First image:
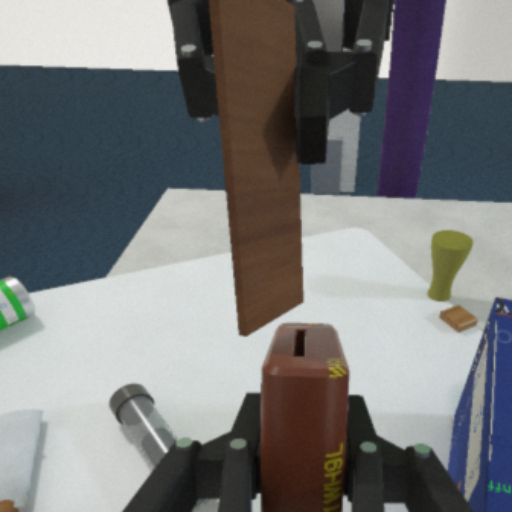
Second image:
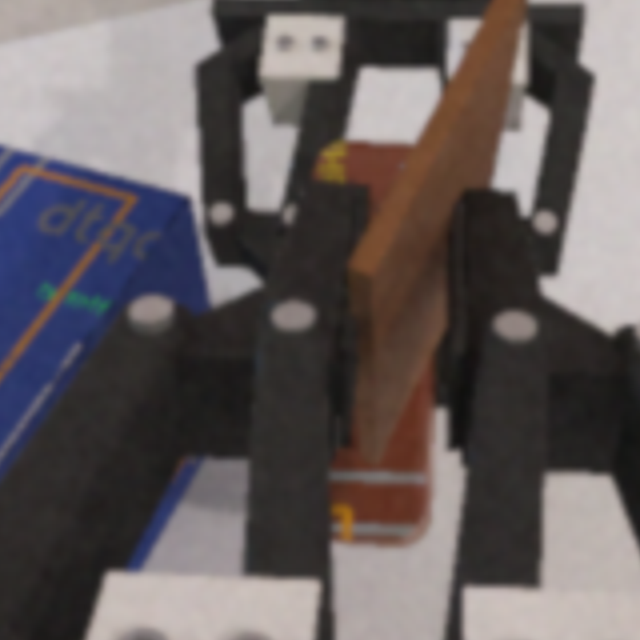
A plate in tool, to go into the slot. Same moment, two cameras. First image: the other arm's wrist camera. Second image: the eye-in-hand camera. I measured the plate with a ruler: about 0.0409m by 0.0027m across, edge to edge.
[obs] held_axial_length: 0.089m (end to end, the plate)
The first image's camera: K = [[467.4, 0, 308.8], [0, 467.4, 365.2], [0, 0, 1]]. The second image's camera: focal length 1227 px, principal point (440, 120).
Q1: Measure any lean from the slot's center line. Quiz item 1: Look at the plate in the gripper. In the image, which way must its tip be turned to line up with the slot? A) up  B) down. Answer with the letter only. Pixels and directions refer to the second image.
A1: A

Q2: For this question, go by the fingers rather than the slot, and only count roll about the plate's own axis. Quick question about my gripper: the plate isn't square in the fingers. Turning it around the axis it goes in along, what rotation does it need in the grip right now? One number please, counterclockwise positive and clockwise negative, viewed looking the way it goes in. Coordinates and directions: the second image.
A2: 23°

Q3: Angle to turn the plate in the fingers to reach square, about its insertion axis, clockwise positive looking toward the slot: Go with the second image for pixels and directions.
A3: -23°

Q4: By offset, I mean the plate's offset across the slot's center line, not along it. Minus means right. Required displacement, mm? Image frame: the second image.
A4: 8 mm

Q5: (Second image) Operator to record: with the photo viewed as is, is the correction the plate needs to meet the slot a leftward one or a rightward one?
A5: Leftward

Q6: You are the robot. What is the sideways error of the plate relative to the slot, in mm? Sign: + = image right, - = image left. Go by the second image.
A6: +8 mm

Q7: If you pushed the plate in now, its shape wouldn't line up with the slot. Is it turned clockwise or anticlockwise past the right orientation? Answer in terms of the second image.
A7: It's turned clockwise past it.

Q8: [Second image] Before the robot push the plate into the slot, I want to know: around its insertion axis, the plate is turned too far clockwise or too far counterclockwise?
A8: Too far clockwise

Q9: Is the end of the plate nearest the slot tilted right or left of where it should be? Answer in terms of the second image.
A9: left

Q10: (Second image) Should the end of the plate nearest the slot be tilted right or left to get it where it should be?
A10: right

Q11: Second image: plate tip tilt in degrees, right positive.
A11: -3

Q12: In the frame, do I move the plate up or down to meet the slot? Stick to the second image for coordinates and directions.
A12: up

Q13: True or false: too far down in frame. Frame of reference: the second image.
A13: True
